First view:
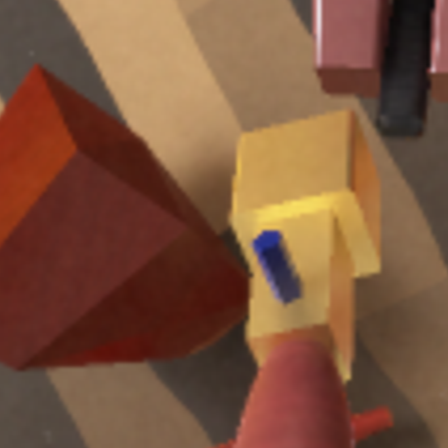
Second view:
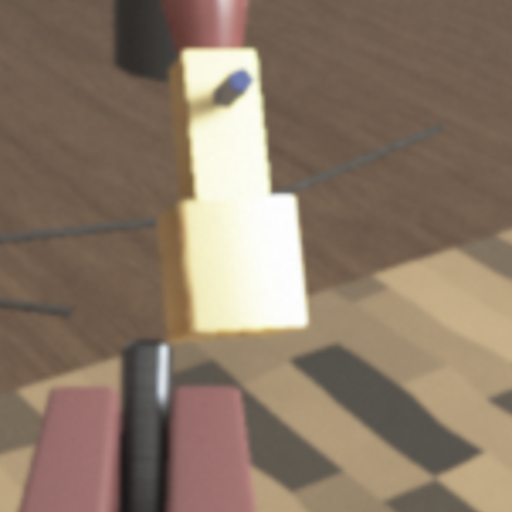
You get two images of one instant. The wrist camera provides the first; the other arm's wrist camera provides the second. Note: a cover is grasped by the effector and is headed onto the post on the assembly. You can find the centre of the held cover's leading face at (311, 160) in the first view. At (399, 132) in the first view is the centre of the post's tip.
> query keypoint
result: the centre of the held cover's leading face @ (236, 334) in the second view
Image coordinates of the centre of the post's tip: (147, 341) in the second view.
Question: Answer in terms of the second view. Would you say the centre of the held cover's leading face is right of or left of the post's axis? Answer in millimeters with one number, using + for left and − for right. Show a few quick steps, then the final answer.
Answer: Leading end at (236, 334), post at (147, 341)
Gap along the axis ≈ 1.5 mm
Pushed straight on, it lands at (236, 347)
Its miss has a component of 89.0 px right
Scale that way ≈ 9.33 px/mm
Offset = 89.0 / 9.33 = 9.5 mm
=> -9.5
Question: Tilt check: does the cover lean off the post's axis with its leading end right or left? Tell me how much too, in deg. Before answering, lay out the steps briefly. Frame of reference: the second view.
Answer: Leading end at (236, 334)
30 mm back along its center line: (211, 67)
If it were straight, that would be at (235, 78)
The difference has a component of 25.6 px left
At about 8.81 px/mm, that's 25.6 / 8.81 = 2.9 mm
Its rear end leans asin(2.9 / 30) = 6° that way, so its leading end points right
=> Right, 6°
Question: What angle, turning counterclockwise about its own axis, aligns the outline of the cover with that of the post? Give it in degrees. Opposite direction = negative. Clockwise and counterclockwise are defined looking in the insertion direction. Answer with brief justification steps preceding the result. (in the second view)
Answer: Across its leading end, its midline runs from (178, 338) to (292, 330)
Matched to the post, that would run from (176, 340) to (295, 328)
So it's rolled about 15° counterclockwise
=> -15
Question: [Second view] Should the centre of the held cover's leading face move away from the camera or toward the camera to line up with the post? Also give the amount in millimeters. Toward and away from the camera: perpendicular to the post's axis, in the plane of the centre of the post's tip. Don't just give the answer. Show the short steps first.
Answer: The second view: leading end at (236, 334), post at (147, 341)
The first view: leading end at (311, 160), post at (399, 132)
Let g be the gap along the axis, d the offset away from the second view's camera, and s the offset to the right in the second view
s ≈ 9.5 mm
In the second view it looks 0.9 mm out along the axis: 0.98 g - 0.19 d + 0.01 s = 0.9
In the first view it looks 4.2 mm out along the axis: 0.69 g + 0.71 d + 0.09 s = 4.2
Solving: g = 1.5 mm, d = 3.3 mm
=> Toward, 3.3 mm
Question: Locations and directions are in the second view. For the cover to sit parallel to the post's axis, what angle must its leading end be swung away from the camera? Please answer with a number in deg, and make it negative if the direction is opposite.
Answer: -8
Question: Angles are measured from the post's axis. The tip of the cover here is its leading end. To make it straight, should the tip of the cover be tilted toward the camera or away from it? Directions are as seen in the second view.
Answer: The tip should be tilted 8° toward the camera.
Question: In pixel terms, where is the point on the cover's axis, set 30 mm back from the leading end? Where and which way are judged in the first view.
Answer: (299, 354)
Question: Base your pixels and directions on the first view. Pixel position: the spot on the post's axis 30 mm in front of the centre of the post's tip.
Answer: (371, 353)
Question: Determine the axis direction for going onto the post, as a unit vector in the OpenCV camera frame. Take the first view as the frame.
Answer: [0.11, -0.76, 0.64]
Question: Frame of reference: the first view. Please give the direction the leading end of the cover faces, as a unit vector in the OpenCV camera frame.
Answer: [0.02, -0.67, 0.74]
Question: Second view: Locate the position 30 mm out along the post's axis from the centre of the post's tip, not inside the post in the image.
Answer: (151, 77)
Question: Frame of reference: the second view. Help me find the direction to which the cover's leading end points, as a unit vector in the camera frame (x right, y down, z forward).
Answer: [0.09, 0.99, -0.13]
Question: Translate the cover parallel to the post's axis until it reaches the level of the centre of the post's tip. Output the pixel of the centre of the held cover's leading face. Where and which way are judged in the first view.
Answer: (313, 151)
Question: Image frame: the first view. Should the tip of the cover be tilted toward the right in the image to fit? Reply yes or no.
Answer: yes
